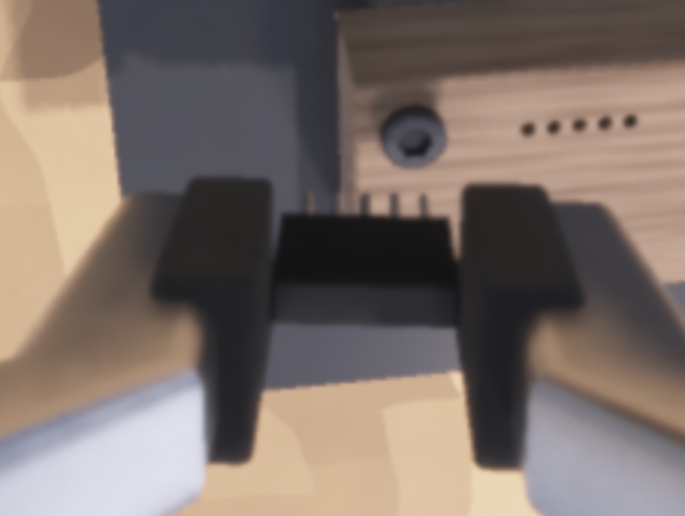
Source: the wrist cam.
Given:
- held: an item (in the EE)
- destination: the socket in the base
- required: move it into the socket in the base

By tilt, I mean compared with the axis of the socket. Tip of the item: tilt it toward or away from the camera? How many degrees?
Toward, 15°
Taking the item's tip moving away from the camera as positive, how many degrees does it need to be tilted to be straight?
-15°
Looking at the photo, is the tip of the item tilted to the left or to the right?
To the right.
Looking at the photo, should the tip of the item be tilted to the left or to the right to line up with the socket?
To the left.
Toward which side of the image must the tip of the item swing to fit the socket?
Left
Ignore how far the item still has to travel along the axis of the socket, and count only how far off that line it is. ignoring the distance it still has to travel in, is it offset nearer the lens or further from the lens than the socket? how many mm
nearer the lens, 7 mm
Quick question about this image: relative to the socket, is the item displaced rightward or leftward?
It's displaced leftward.
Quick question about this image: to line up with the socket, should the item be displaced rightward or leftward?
It should be displaced rightward.
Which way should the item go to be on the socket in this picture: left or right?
right
